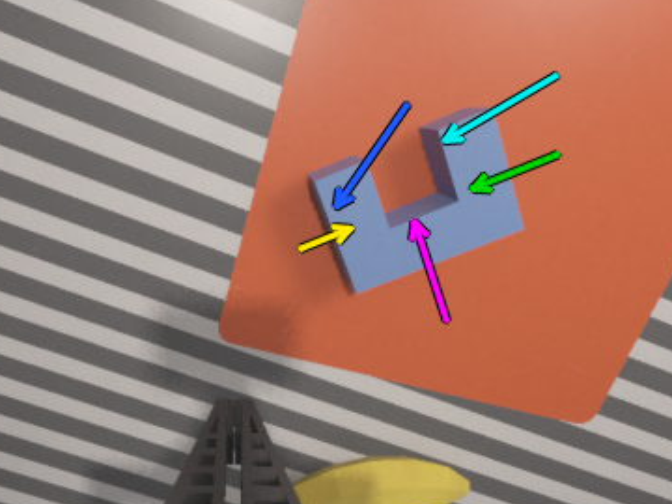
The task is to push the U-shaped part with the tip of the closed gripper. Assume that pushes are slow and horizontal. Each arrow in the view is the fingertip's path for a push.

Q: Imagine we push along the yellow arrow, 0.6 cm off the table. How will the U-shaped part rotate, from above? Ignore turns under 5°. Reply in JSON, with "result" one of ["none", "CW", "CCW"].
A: {"result": "none"}
